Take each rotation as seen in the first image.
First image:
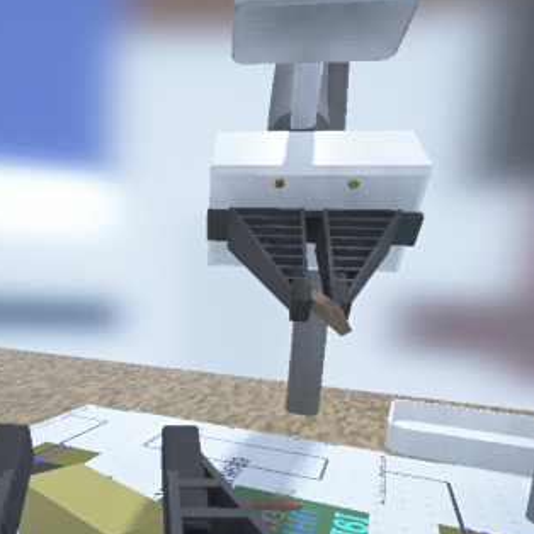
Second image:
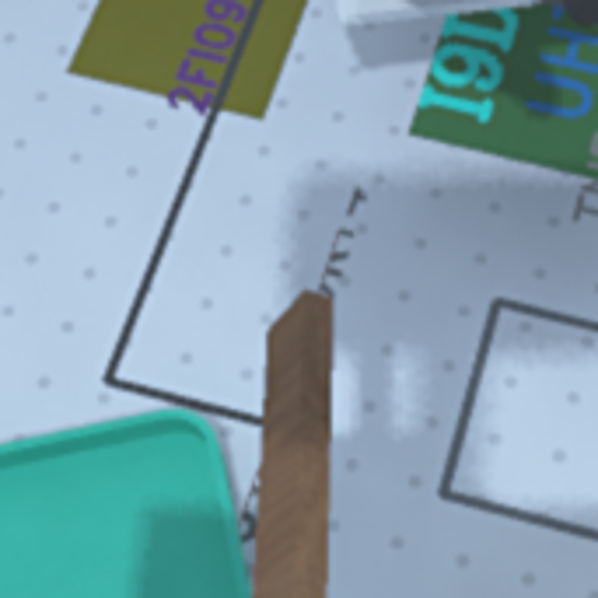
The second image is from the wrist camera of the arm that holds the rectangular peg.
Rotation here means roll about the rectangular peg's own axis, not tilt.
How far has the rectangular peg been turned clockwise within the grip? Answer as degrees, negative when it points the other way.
-31
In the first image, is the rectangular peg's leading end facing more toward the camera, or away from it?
Toward
